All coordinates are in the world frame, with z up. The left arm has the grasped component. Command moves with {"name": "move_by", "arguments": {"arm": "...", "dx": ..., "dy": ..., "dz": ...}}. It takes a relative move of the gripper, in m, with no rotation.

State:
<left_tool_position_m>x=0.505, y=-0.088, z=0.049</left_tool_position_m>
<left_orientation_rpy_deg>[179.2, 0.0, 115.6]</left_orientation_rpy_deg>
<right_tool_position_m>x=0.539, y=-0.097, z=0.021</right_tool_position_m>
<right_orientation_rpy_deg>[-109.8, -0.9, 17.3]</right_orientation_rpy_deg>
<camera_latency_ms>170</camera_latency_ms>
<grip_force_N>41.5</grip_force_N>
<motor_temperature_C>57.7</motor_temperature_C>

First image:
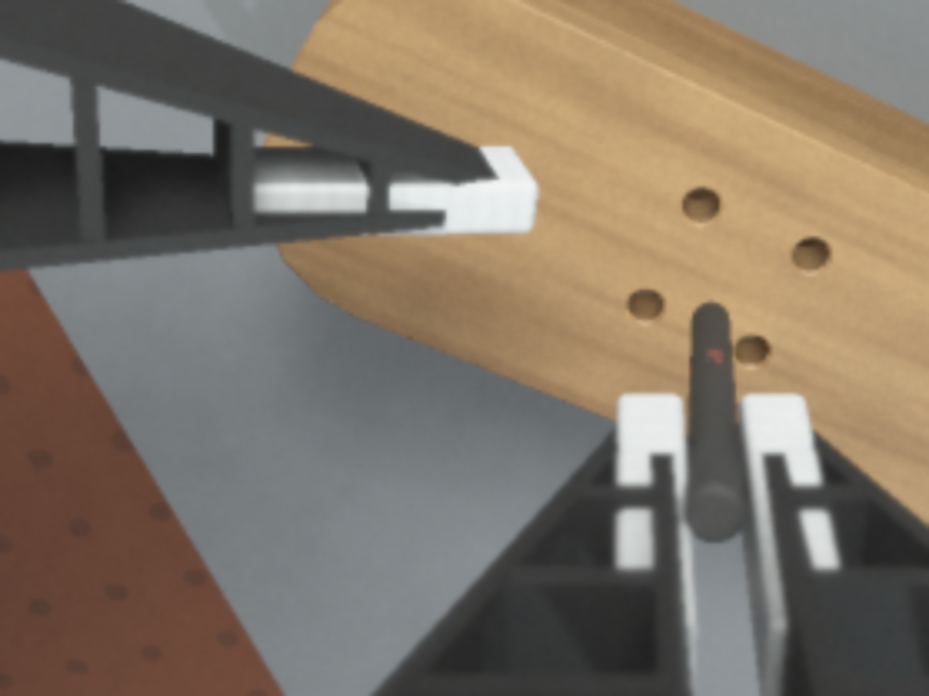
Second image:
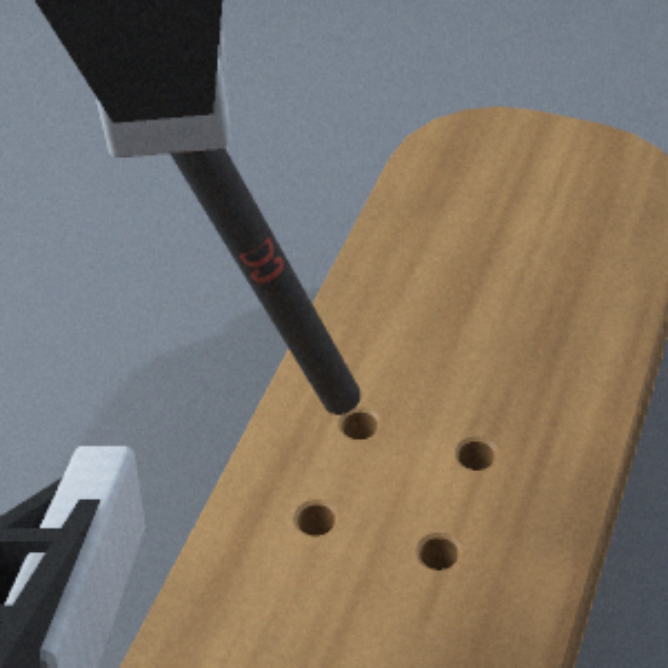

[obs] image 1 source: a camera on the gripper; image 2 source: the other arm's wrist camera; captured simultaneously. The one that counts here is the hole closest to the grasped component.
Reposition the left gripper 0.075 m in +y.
{"name": "move_by", "arguments": {"arm": "left", "dx": 0.000, "dy": 0.075, "dz": 0.000}}
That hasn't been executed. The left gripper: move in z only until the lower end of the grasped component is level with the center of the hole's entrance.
{"name": "move_by", "arguments": {"arm": "left", "dx": 0.000, "dy": 0.000, "dz": -0.021}}
